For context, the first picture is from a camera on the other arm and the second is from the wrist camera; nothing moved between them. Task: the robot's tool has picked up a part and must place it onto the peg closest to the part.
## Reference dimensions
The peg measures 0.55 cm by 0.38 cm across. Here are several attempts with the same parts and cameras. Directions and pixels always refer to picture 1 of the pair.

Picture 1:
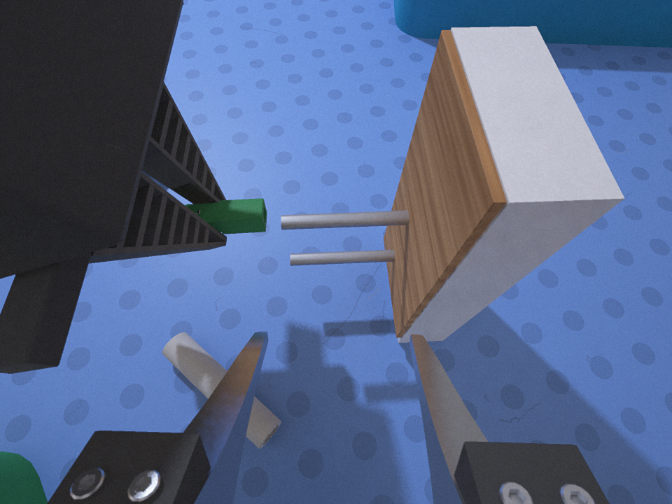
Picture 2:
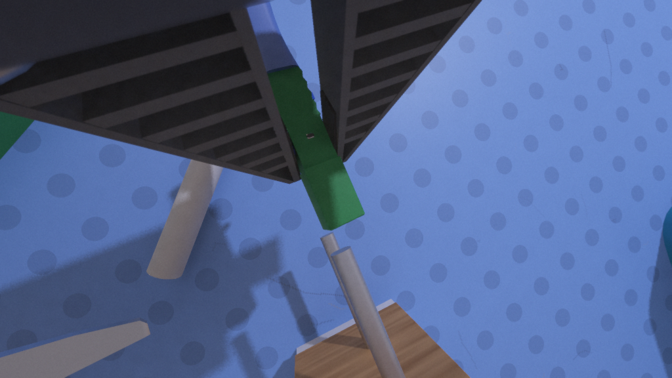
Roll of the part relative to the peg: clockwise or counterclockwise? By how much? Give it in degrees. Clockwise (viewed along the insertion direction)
Counterclockwise, 8.3°
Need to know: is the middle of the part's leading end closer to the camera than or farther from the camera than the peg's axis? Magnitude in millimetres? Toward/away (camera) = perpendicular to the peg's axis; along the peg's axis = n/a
Farther, 2 mm
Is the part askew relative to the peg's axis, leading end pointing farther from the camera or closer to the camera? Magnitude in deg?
Closer, 0.3°
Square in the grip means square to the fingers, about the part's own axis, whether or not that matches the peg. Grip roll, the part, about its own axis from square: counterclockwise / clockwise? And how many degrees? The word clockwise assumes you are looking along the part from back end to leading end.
Counterclockwise, 8.3°
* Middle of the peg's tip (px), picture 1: (281, 222)

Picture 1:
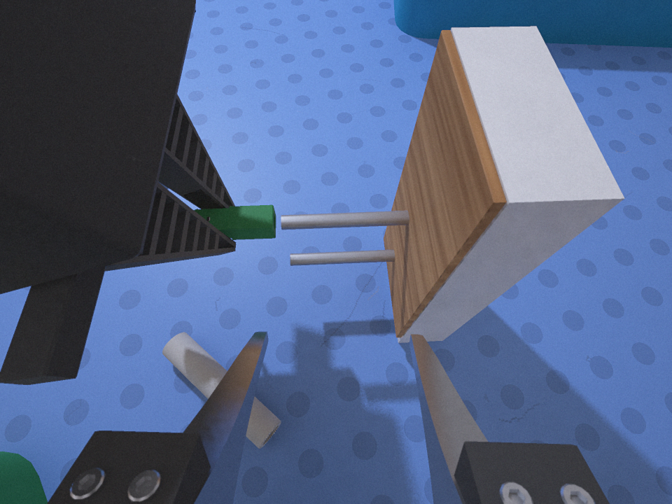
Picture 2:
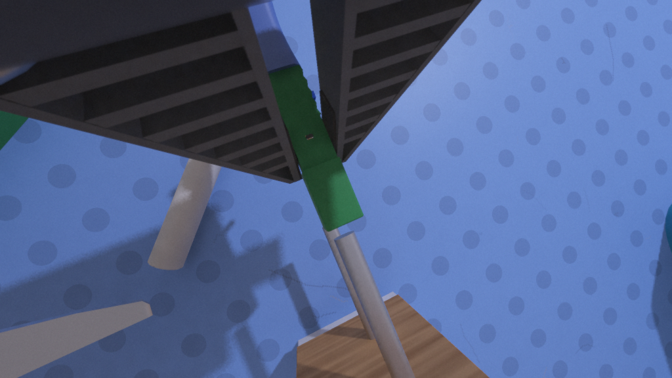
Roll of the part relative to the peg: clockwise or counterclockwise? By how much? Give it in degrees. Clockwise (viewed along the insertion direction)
Counterclockwise, 0.7°
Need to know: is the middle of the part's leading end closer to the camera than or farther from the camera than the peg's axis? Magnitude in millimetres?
Farther, 2 mm
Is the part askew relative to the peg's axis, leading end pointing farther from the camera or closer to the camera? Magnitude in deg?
0.0°
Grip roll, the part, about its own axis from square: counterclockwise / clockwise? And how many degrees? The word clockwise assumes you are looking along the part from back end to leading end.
Counterclockwise, 0.7°
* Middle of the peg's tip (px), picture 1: (281, 222)

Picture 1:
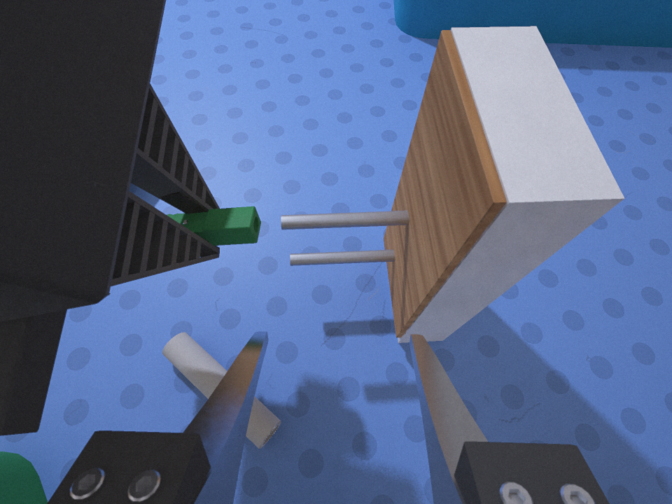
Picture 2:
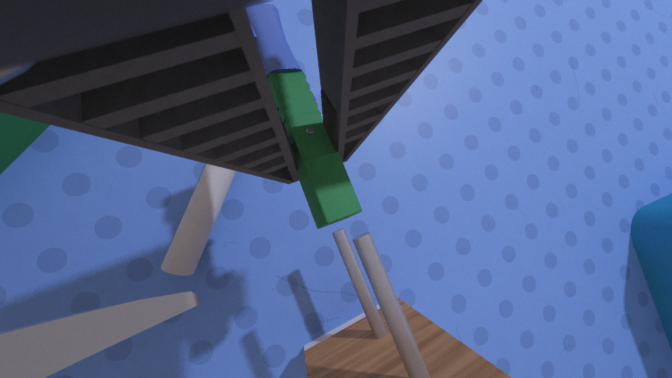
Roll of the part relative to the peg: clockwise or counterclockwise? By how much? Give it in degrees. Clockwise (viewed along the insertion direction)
Counterclockwise, 11.9°
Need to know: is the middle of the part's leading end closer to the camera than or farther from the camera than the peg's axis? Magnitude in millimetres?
Closer, 10 mm
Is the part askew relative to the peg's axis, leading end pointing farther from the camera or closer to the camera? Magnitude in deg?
Closer, 7.1°
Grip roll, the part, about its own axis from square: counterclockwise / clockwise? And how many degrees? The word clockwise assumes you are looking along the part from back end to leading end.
Counterclockwise, 16.2°
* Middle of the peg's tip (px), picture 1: (281, 222)

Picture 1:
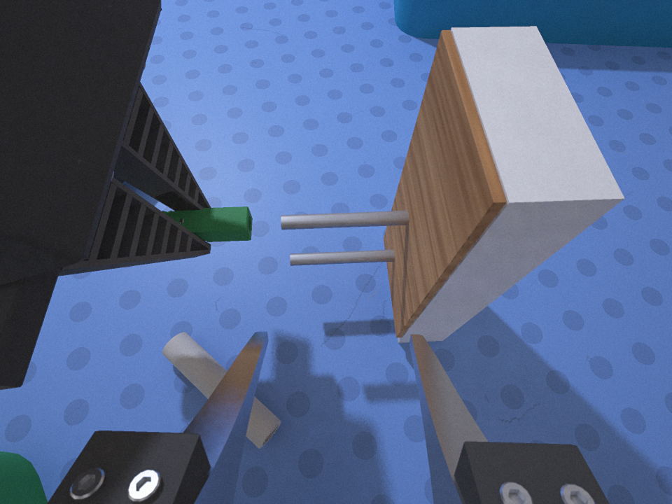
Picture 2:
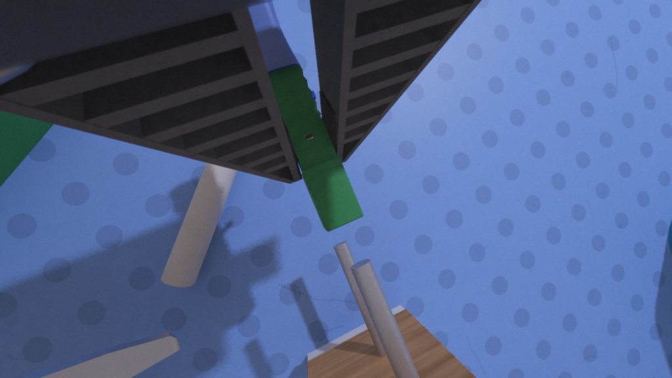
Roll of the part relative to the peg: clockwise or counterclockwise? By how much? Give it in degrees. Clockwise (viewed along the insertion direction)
0.0°
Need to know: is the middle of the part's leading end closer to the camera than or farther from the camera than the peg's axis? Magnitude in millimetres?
0 mm
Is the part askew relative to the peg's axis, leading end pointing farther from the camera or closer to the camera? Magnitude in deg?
0.0°
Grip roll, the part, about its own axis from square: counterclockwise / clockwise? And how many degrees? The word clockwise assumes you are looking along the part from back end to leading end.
0.0°
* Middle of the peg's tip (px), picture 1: (281, 222)

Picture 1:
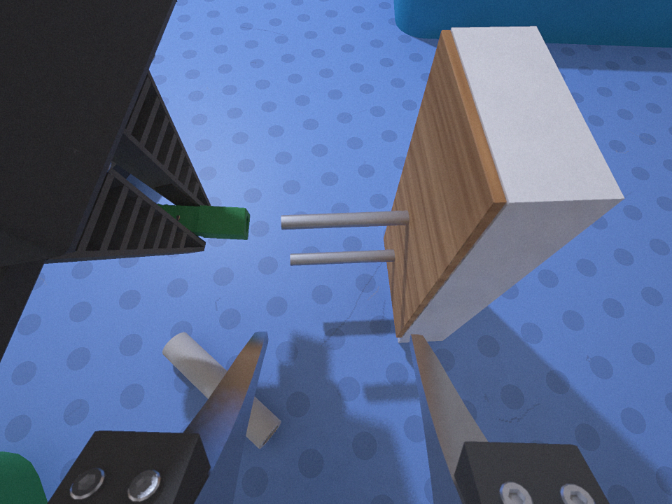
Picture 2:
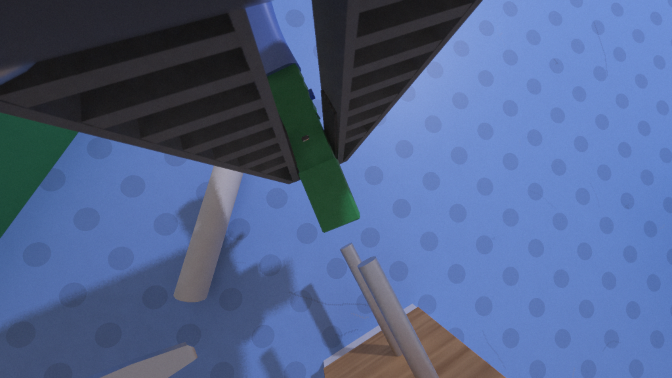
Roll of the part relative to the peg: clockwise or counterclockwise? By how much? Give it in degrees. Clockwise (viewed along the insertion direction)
Clockwise, 15.3°
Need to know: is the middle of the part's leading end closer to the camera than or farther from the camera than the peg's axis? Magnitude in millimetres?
Closer, 2 mm
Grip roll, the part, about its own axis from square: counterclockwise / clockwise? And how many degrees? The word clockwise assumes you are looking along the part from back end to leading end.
Clockwise, 15.3°
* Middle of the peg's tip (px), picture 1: (281, 222)
